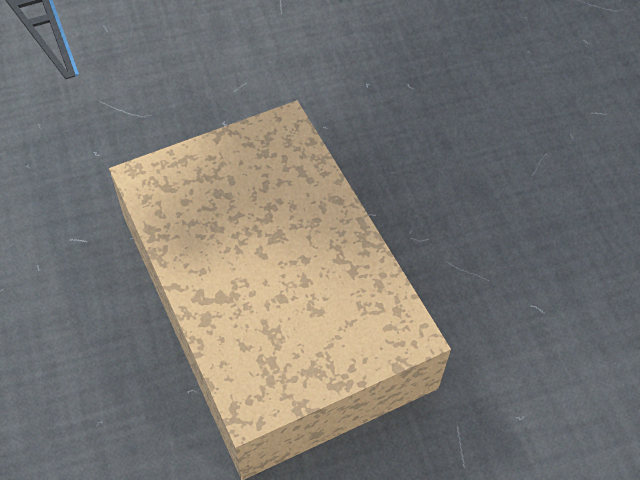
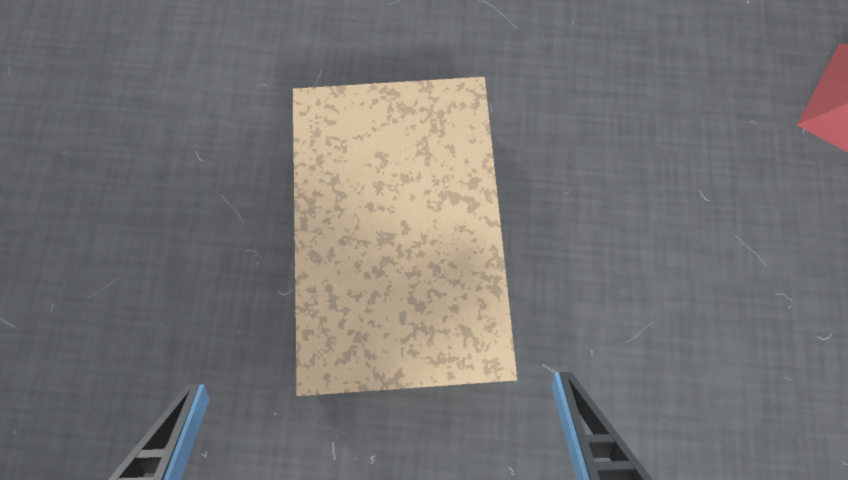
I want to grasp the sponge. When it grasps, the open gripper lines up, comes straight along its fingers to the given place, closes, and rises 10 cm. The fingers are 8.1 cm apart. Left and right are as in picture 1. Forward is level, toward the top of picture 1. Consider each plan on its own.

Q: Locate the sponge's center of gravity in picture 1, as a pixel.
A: (271, 277)

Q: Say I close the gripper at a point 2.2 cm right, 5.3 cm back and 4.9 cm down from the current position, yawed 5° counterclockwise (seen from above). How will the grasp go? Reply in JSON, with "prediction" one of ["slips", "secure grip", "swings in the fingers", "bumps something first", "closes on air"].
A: {"prediction": "secure grip"}

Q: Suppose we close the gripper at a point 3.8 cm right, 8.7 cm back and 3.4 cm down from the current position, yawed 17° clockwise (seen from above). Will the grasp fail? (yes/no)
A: yes

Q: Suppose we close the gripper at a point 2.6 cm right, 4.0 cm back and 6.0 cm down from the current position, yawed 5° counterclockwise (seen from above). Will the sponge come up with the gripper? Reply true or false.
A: false

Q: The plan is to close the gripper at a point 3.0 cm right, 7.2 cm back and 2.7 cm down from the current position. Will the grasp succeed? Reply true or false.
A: false

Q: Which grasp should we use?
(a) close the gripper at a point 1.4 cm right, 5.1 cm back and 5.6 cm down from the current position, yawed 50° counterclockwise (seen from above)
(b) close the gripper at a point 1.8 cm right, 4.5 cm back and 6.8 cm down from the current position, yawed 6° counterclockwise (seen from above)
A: (b)

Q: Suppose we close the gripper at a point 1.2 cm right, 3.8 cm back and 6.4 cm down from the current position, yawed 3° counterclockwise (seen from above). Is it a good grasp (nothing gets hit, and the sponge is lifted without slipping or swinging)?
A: Yes

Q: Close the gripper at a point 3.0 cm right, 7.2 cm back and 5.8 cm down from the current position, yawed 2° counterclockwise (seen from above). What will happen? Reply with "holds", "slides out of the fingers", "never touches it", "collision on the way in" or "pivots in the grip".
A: holds
